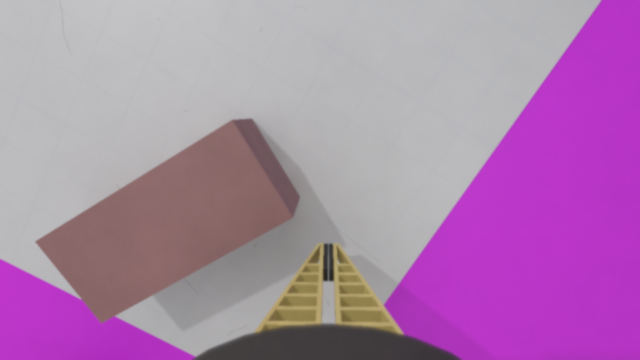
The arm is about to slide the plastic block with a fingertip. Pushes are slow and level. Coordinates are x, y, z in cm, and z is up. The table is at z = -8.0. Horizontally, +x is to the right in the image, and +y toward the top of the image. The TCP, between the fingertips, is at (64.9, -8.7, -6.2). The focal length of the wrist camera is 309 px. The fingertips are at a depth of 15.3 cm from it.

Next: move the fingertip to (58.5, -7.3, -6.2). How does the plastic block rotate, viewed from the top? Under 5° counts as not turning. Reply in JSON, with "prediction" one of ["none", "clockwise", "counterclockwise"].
{"prediction": "counterclockwise"}
